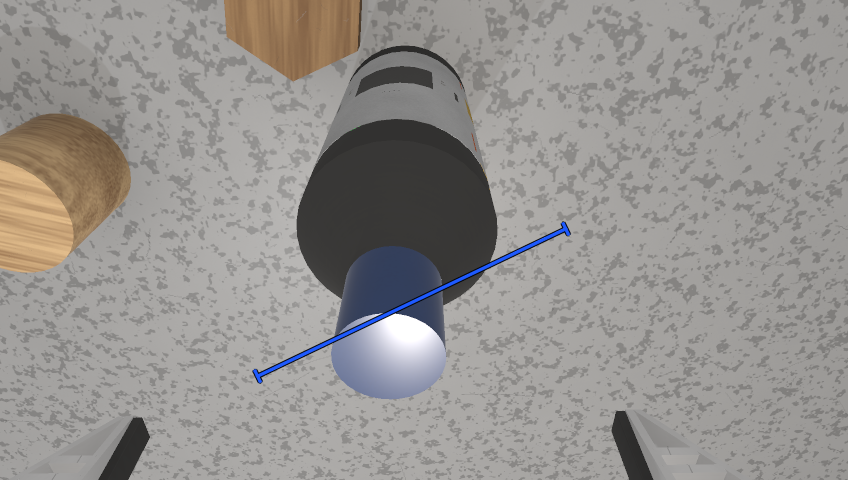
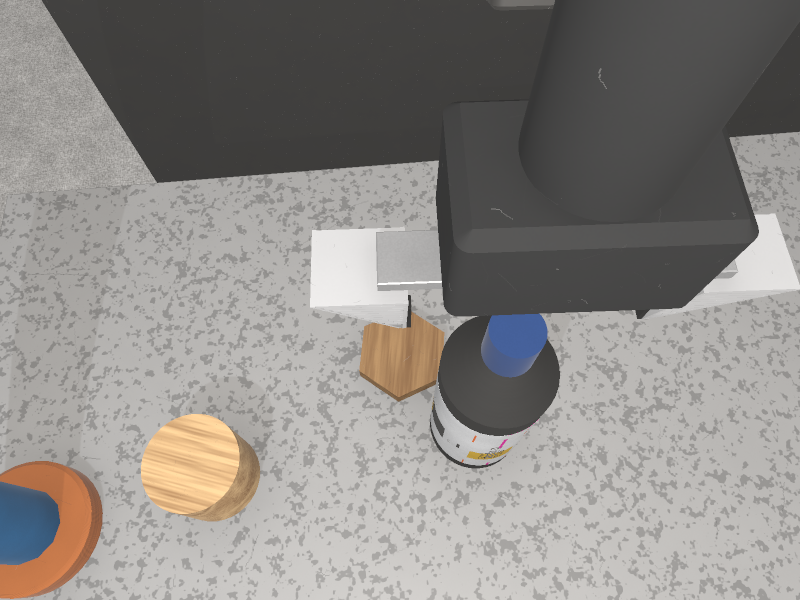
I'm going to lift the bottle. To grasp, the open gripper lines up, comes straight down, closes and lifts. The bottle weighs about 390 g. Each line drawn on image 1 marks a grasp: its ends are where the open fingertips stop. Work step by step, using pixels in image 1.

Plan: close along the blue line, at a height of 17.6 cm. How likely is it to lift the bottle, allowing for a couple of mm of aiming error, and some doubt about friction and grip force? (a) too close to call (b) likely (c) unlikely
Open fingertips: [257, 376] and [565, 228]
Way in: clear.
The fingers overlap it by 2.1 cm from their tips.
Width at the pads: 2.7 cm
Once gripped, the pads press on it head-on.
Weight: about 390 g
Center of mass: [402, 166], 0.2 cm horizontally from the middle of where it's gripped
The pads can hold that.
Answer: b
